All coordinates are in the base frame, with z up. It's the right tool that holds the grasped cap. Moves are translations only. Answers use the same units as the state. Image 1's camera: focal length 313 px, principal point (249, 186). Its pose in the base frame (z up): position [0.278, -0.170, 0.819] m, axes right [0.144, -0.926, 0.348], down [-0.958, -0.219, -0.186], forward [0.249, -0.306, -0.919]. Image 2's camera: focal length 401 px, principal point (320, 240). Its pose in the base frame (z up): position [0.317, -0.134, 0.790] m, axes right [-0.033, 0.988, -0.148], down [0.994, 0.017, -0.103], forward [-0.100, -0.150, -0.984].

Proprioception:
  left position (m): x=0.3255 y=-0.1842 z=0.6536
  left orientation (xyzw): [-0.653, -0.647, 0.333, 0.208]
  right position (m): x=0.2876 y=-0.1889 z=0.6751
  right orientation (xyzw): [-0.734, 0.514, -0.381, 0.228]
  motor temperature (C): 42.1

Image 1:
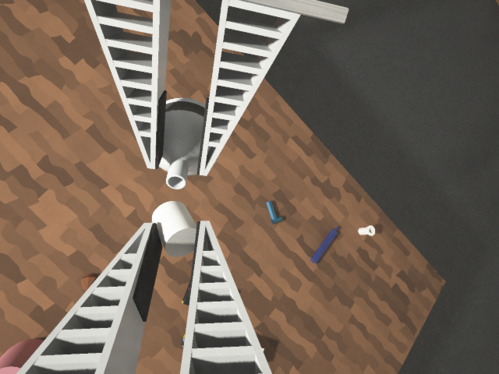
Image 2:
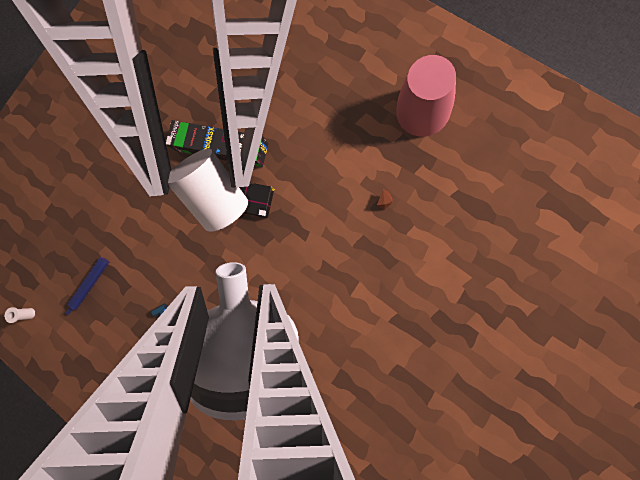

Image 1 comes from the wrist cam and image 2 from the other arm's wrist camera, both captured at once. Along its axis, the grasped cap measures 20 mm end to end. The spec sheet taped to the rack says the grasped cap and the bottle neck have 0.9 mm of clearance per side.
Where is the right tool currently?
x=0.2876 y=-0.1889 z=0.6751
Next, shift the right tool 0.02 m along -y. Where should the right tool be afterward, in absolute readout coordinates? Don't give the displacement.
x=0.2876 y=-0.2089 z=0.6751
